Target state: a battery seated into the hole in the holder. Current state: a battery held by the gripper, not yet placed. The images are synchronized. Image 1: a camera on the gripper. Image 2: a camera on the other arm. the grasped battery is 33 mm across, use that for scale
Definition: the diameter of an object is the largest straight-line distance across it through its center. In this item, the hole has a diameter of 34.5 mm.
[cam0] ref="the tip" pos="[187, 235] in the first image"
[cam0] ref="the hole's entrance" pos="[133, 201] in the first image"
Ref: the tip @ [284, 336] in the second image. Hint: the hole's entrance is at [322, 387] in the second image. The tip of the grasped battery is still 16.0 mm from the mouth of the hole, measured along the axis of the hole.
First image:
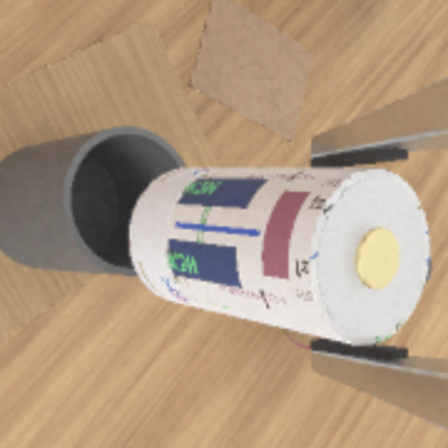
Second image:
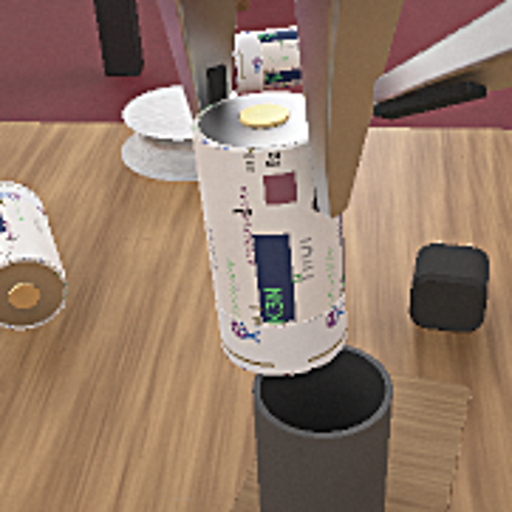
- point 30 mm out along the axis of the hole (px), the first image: [201, 196]
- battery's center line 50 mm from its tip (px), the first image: [332, 252]
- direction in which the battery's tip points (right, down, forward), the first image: [-0.65, -0.09, 0.75]
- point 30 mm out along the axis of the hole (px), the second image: [323, 299]
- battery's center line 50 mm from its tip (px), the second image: [268, 163]
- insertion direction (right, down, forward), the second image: [-0.01, 0.78, 0.62]
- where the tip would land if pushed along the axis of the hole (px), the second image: [285, 381]
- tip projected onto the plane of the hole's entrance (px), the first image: [152, 235]
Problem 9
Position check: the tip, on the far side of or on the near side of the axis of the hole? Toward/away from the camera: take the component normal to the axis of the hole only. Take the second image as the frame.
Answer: far side
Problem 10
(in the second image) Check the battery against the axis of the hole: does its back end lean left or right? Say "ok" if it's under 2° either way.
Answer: left
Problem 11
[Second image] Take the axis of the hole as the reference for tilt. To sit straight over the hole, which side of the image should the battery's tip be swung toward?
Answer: Left
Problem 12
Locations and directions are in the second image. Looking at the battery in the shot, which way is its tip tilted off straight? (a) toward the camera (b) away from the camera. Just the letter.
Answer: a
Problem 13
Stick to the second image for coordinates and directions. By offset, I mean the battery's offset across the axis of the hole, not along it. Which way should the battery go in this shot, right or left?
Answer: It should go right.
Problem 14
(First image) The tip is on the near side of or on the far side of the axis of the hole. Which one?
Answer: far side
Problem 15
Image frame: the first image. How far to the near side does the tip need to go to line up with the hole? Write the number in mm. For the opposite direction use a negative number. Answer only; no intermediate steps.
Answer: 5.3
